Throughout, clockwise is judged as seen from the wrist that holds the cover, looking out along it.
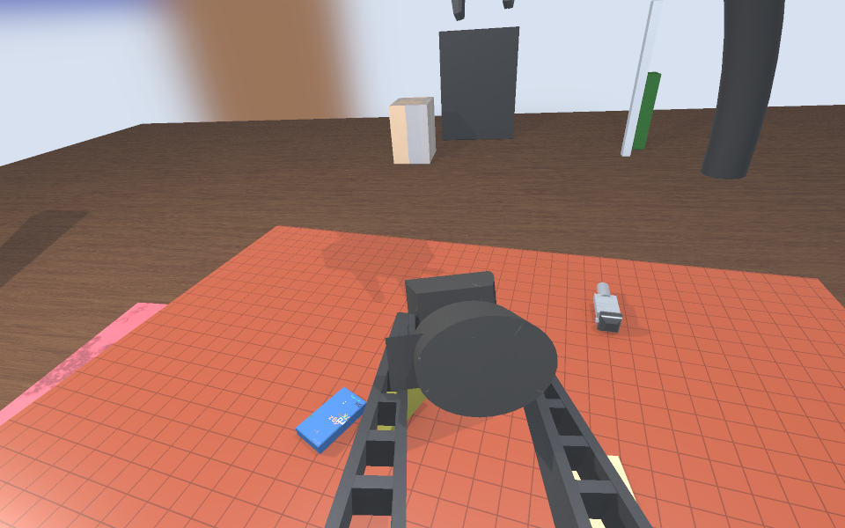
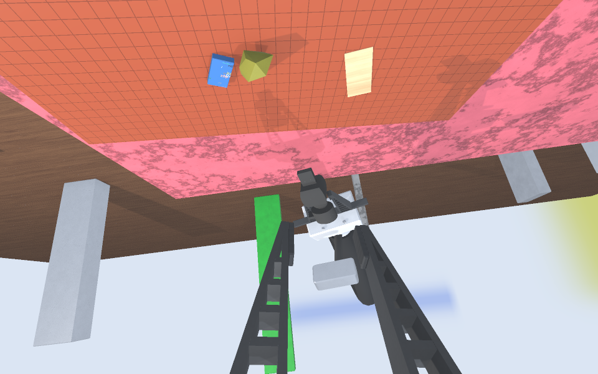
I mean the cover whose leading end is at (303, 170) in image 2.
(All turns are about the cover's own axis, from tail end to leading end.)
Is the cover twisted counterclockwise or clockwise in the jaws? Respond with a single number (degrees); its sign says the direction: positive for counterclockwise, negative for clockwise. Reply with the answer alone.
9.2
